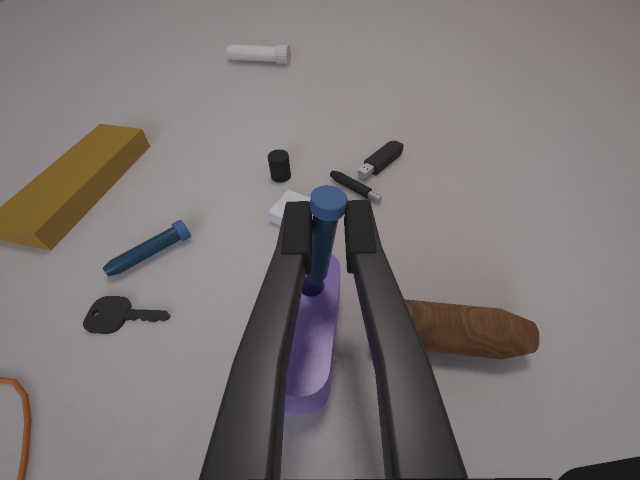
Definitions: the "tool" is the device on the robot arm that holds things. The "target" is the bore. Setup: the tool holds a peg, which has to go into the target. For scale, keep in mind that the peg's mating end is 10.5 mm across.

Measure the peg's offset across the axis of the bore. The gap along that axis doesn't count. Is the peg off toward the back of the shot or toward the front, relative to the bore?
Toward the front
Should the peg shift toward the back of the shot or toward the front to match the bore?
Toward the back
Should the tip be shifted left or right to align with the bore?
left
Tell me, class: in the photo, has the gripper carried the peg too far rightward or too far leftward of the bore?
It has carried it too far rightward.
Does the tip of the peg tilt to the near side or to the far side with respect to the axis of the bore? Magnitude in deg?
near side, 1 degree
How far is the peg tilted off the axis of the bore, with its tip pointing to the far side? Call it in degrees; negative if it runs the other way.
-1
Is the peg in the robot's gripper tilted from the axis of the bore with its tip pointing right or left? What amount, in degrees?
left, 8 degrees
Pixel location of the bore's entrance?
(311, 285)
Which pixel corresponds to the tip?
(315, 279)
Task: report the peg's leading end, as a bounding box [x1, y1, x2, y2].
[309, 274, 322, 285]
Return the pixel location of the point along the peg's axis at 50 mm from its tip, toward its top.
(327, 208)
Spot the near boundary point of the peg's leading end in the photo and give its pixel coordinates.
(316, 285)
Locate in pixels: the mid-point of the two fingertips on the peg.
(328, 212)
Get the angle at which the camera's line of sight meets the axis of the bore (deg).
33 degrees
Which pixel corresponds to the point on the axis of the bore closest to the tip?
(310, 276)
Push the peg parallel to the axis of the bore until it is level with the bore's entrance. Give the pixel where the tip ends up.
(316, 288)
